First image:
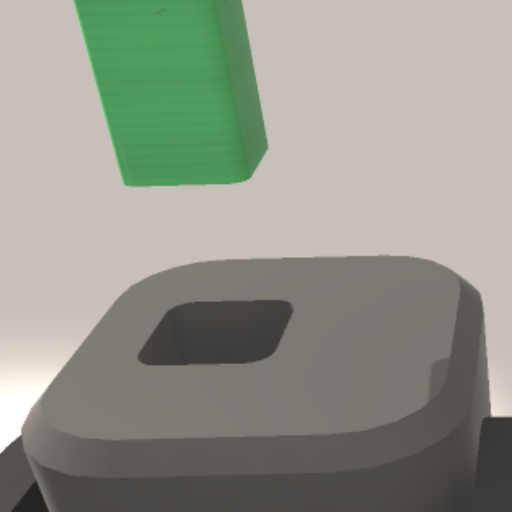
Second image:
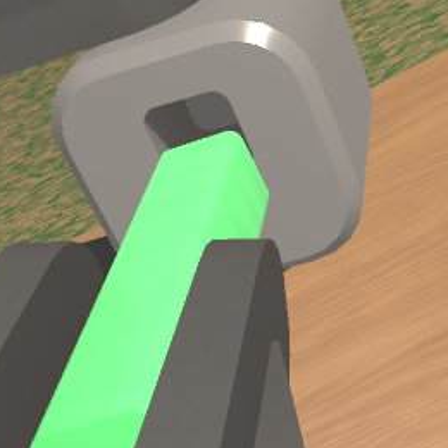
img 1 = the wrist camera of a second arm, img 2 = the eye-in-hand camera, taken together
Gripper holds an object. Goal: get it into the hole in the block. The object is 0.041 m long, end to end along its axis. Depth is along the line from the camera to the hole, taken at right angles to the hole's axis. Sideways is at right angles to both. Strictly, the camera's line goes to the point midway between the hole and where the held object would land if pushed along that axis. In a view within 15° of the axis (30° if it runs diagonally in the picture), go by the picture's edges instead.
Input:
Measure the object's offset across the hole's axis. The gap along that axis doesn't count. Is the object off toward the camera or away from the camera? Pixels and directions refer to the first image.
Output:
away from the camera
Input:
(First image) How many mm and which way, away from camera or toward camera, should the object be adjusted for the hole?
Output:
3.7 mm toward the camera.
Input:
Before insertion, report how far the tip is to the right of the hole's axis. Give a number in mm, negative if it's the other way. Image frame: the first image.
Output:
1.3
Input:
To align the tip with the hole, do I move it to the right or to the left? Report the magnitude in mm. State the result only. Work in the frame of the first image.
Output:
1.3 mm left
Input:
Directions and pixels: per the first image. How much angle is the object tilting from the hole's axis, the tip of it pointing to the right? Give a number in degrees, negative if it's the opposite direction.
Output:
-1
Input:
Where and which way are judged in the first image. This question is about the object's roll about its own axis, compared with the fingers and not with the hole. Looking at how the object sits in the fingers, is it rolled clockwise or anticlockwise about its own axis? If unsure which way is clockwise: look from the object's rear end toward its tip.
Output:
Anticlockwise
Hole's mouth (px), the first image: x=219, y=330
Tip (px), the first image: x=198, y=163
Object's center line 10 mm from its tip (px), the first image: x=164, y=13
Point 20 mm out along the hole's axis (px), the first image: x=149, y=48
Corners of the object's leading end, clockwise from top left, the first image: x=154, y=146, x=271, y=142, x=247, y=183, x=117, y=187
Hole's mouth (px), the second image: x=199, y=140
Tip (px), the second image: x=215, y=178
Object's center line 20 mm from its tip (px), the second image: x=176, y=292
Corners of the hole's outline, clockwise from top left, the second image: x=137, y=112, x=223, y=87, x=258, y=166, x=176, y=190
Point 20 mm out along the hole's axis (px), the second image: x=160, y=233
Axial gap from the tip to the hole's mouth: 11.3 mm
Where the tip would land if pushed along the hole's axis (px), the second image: x=232, y=129
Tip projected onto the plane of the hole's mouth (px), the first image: x=232, y=306
